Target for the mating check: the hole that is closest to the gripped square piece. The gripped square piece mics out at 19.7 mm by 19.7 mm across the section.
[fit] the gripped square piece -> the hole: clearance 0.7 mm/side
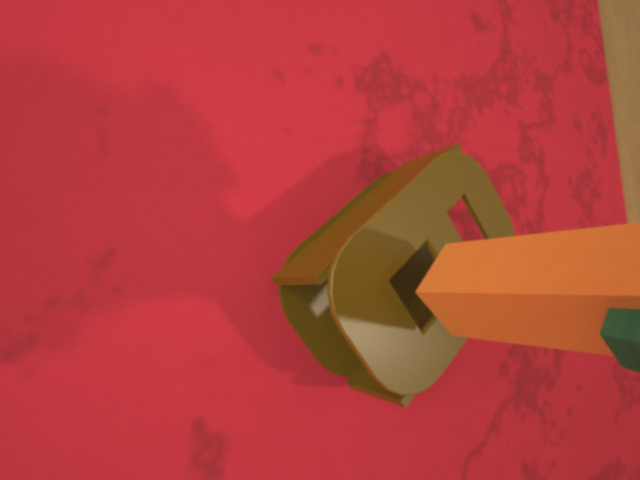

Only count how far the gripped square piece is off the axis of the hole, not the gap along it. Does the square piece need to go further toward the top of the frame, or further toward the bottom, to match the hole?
Further toward the top
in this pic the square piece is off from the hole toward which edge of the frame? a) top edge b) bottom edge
b
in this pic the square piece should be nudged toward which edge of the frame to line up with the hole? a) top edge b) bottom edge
a
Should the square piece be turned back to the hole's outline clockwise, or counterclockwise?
clockwise
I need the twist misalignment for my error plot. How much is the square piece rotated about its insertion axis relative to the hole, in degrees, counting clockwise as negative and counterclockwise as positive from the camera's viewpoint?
9.1°
